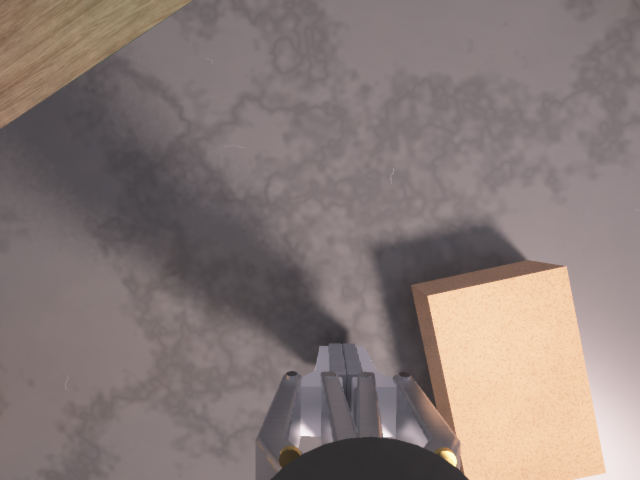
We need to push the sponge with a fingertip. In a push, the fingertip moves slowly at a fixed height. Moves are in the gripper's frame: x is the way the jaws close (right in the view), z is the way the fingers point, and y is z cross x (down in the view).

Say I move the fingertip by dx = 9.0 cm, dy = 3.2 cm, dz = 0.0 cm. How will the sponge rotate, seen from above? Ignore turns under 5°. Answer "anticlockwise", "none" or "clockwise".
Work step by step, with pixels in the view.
The push goes from (341, 364) to (516, 426).
In the view, it goes mostly right.
The center of mass is at (500, 371). Projected to the push's height, it's at (495, 367).
The push's line passes below the center of mass.
Pushing right, below the center of mass, turns it counterclockwise.
Answer: anticlockwise
